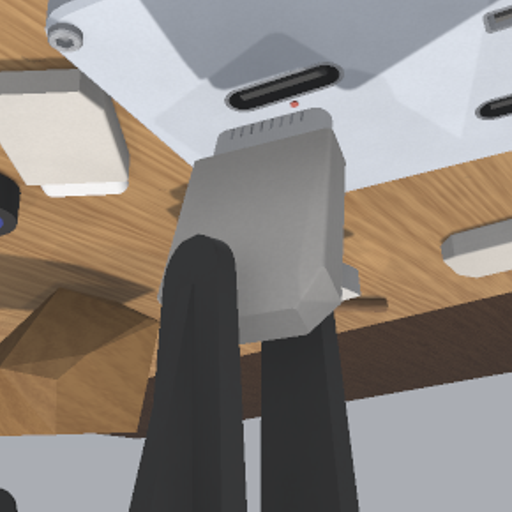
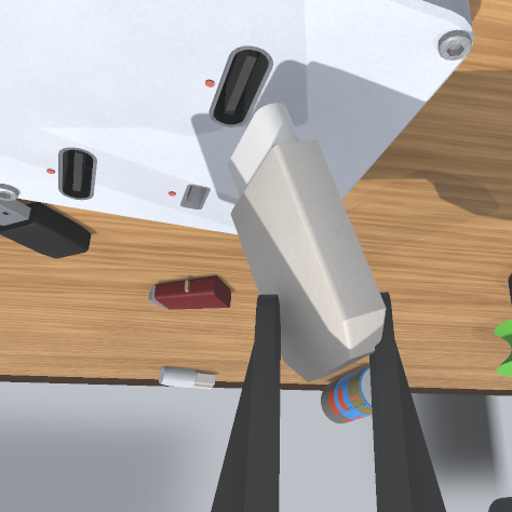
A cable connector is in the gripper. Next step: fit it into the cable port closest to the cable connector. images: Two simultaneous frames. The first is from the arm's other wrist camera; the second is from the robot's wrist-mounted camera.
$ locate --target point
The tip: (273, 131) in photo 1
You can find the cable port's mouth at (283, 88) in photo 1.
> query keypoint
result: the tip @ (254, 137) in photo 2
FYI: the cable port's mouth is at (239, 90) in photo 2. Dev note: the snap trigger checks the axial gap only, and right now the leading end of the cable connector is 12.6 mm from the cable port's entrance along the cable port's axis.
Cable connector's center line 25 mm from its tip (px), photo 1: (260, 214)
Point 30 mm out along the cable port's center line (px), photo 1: (292, 211)
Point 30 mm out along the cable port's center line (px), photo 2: (231, 211)
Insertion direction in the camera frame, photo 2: [-0.02, -0.91, 0.41]
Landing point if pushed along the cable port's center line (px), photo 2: (256, 90)
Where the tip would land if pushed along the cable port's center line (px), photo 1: (270, 81)
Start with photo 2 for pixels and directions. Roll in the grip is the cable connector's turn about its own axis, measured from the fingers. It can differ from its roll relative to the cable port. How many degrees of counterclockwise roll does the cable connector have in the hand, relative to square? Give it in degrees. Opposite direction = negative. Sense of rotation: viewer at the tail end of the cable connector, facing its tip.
-27
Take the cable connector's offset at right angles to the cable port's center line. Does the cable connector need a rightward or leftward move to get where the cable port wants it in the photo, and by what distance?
Leftward, 3.8 mm
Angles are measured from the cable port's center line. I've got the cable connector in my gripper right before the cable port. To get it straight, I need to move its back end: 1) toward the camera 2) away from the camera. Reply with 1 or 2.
1
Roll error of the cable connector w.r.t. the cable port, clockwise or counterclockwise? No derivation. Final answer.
Clockwise
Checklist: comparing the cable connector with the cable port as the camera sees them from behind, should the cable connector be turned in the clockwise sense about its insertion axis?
No
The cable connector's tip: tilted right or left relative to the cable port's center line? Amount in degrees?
21° left
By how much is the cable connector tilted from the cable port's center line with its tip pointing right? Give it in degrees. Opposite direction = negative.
-21
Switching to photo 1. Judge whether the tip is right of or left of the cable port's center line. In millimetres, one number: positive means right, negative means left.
-2.7
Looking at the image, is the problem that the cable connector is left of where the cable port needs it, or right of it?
It's left of it.
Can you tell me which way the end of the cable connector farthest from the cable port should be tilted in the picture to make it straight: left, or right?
Right
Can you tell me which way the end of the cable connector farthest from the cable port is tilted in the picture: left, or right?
Left
